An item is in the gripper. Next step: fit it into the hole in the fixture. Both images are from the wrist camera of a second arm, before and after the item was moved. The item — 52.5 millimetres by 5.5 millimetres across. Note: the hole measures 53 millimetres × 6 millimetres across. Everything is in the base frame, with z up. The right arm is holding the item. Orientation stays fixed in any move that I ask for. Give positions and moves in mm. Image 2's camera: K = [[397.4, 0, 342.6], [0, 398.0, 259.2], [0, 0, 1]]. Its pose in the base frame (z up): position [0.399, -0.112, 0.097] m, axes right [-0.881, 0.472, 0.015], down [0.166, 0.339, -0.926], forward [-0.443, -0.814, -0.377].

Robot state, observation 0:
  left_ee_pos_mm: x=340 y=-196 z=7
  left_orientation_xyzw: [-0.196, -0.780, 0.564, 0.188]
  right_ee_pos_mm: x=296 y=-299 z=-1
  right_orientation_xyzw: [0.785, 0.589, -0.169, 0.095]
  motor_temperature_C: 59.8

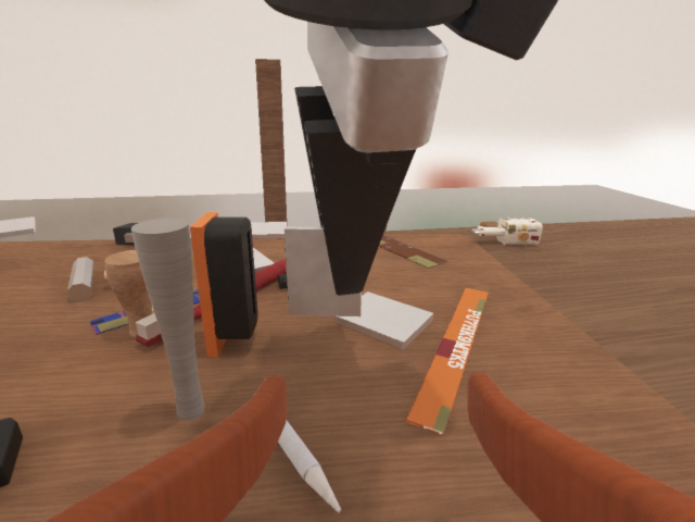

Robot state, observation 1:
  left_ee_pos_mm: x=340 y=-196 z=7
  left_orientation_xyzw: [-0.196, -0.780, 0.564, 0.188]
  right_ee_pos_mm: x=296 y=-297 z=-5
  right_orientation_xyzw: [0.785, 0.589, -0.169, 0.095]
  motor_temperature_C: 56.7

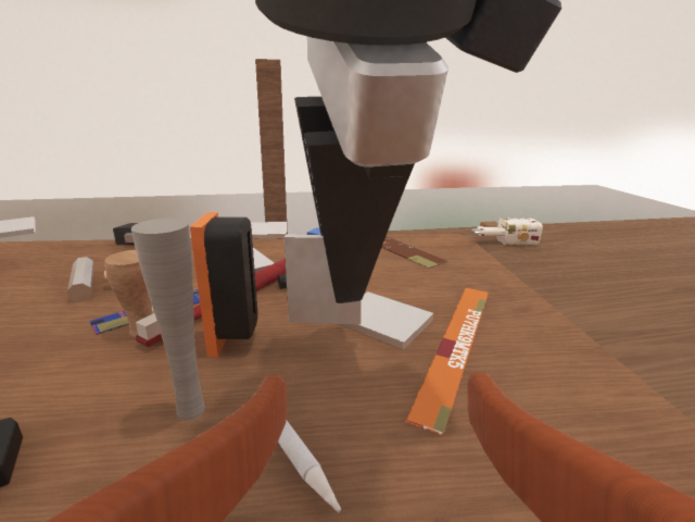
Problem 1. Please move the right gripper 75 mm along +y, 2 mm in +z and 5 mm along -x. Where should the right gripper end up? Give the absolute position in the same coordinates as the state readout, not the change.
x=291 y=-222 z=-3
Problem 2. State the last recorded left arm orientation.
[-0.196, -0.780, 0.564, 0.188]
